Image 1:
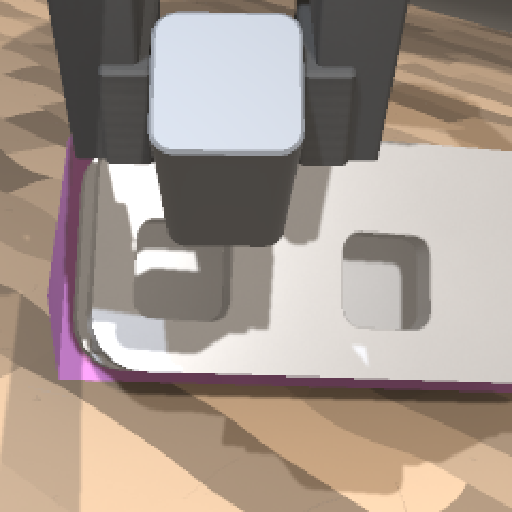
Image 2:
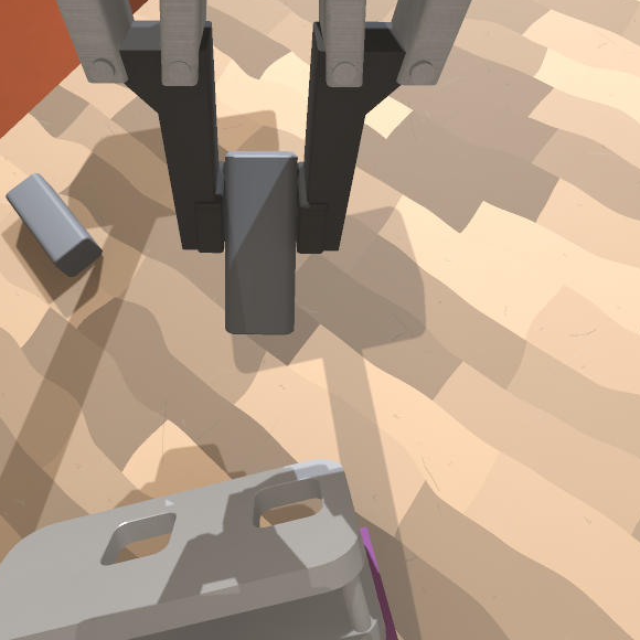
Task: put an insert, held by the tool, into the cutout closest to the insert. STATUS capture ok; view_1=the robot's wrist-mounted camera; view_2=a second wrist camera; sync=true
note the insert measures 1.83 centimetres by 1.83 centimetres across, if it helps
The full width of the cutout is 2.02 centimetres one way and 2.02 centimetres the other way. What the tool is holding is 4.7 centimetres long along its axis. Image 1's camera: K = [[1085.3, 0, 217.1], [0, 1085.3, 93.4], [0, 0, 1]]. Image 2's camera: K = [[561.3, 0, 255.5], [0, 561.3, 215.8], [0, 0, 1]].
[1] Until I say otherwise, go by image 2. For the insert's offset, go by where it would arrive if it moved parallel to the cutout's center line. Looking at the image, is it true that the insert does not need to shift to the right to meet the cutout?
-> Yes
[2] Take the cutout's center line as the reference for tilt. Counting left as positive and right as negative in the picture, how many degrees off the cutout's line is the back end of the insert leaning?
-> -15°
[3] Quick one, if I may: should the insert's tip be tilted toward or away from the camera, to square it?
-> Toward
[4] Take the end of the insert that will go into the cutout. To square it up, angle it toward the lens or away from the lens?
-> Toward the lens
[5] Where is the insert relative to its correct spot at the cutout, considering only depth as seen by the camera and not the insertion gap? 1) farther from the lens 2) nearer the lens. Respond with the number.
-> 2
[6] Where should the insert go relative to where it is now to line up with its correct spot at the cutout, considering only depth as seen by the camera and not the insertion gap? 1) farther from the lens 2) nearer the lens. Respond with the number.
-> 1
